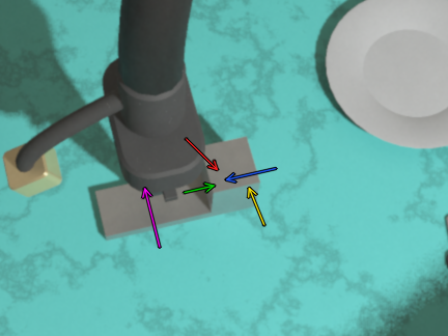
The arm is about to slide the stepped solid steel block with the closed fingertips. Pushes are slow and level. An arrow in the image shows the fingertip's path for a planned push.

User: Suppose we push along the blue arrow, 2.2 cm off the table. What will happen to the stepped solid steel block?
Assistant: It slides along with almost no turn.
